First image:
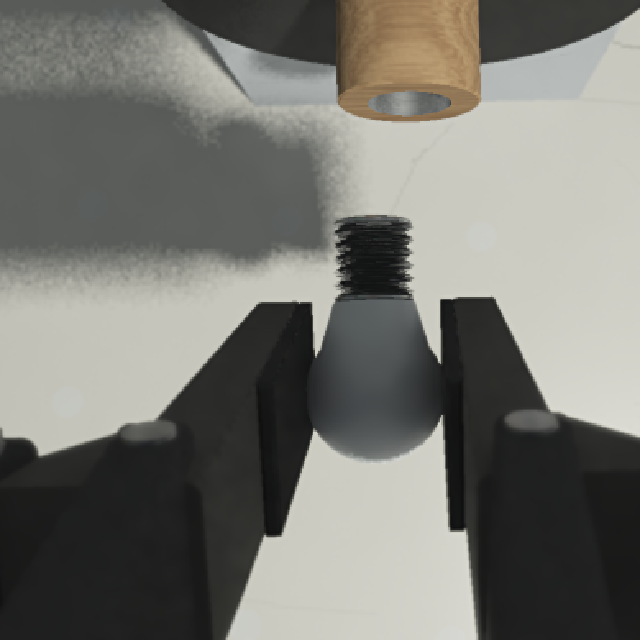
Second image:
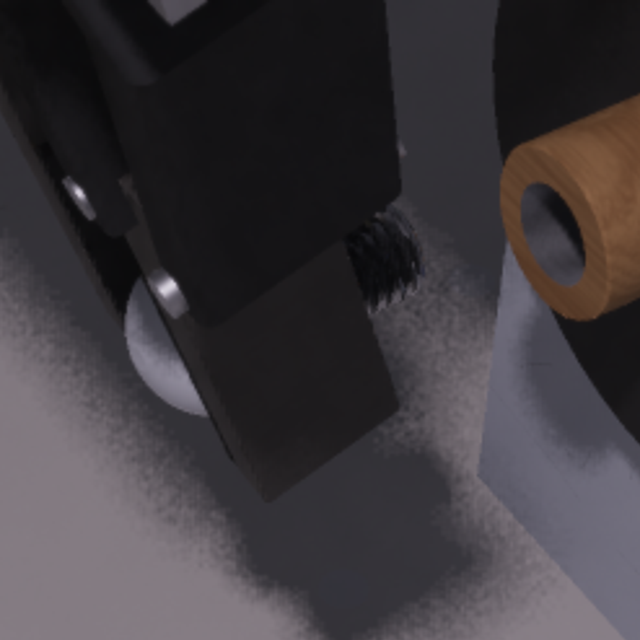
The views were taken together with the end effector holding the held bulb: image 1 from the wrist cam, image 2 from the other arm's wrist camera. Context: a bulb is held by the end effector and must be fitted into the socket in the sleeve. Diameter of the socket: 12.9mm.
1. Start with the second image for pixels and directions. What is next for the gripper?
Shift the bulb 5.8 mm toward the bottom of the picture and 1.9 mm to the near side. Then push it straight in.
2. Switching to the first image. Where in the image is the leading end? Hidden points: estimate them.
[373, 221]
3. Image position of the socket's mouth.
[409, 103]
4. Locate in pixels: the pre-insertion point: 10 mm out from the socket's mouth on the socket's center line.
[410, 168]
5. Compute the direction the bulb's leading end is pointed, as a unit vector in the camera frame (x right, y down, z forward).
[-0.03, -0.99, 0.13]
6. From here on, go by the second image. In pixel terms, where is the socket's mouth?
[552, 234]
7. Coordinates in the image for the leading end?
[398, 247]
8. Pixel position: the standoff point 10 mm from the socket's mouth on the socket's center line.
[483, 265]
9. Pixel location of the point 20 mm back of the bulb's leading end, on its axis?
[251, 310]
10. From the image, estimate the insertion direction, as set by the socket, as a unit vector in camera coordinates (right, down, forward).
[0.84, -0.43, 0.34]
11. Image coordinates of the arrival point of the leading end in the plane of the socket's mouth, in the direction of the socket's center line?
[526, 191]
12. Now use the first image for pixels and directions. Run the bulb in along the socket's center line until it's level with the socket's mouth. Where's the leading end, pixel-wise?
[371, 100]
